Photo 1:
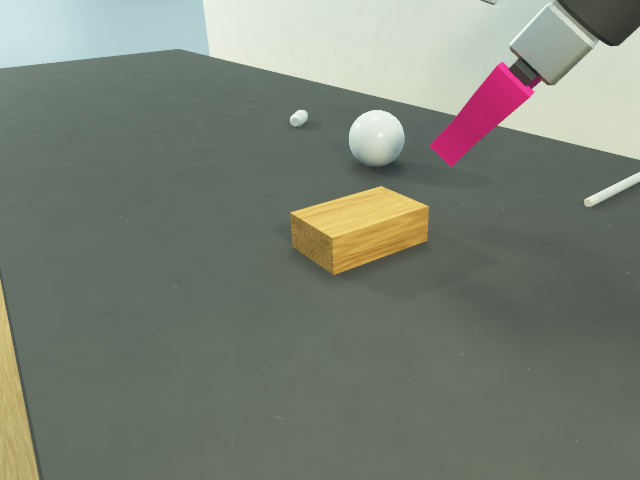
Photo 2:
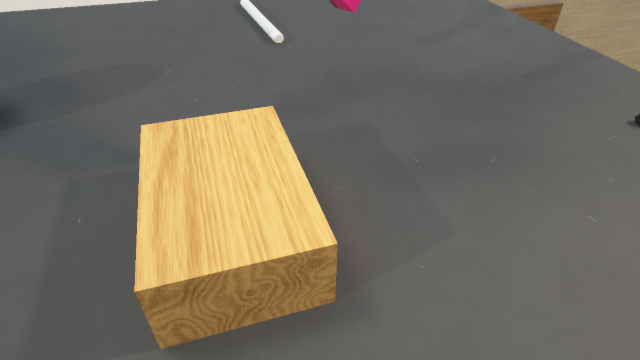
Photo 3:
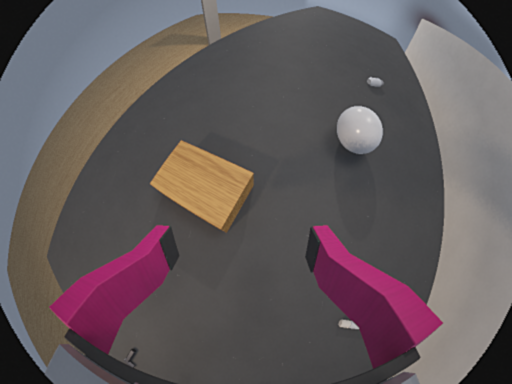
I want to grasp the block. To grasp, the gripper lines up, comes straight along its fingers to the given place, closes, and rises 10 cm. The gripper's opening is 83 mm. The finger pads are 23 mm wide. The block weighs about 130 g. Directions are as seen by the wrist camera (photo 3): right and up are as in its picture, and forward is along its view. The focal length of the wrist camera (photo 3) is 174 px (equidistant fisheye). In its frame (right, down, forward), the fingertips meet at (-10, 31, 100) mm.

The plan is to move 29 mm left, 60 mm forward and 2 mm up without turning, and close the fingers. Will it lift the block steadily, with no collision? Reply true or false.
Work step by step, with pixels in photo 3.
Open fingertips: (175, 222) and (258, 223)
Their height above the table: 32 mm
Way in: clear.
The fingers overlap it by 4 mm from their tips.
They meet a corner or a slope.
That's too steep for friction to hold.
Answer: false

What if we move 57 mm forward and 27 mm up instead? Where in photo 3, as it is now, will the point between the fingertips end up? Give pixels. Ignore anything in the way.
(245, 197)

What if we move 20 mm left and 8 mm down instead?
(207, 255)

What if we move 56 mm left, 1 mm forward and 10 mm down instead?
(160, 252)

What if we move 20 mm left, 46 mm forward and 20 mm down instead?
(221, 249)
